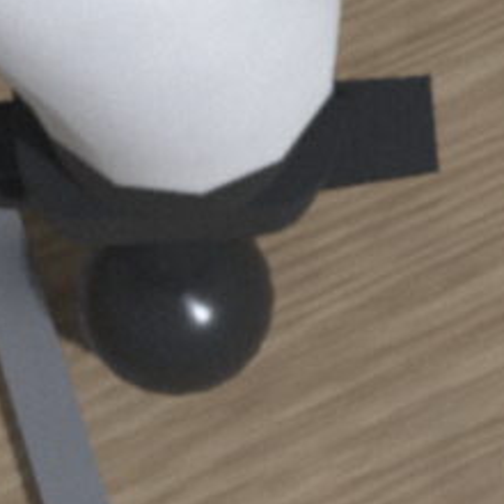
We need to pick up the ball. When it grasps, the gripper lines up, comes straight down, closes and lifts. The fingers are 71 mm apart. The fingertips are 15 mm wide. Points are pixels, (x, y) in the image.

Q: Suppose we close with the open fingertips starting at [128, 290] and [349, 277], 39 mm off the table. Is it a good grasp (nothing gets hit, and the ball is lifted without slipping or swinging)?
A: No
